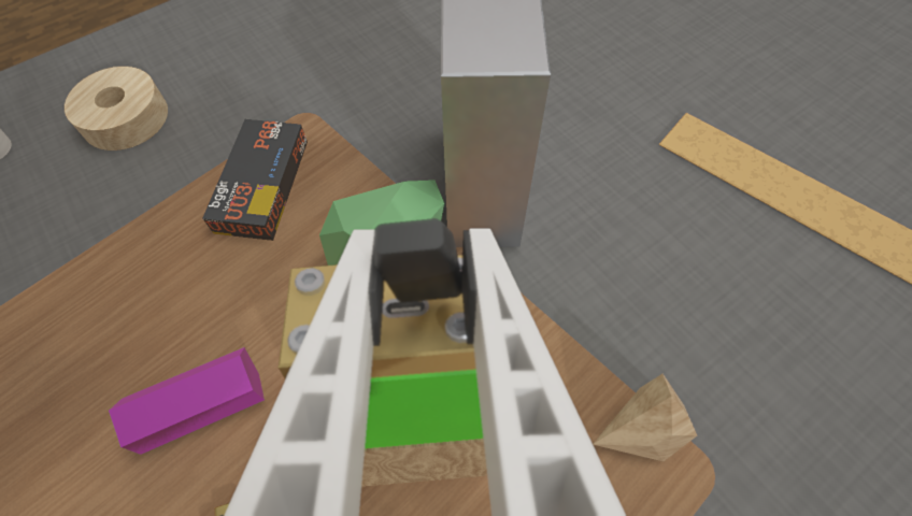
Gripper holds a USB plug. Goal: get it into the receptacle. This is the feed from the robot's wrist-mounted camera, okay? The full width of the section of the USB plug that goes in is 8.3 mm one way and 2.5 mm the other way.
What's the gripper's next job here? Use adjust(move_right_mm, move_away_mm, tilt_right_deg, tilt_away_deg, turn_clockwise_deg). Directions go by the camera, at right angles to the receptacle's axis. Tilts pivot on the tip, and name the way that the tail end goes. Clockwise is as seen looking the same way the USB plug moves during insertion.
adjust(-6.6, -0.7, 6, 16, -2)
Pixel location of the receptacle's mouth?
[405, 307]
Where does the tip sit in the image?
[432, 295]
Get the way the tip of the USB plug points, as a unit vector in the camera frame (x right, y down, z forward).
[0.10, 0.35, 0.93]
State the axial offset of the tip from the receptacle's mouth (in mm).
2.3 mm
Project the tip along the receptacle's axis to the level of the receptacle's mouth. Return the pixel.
[433, 301]
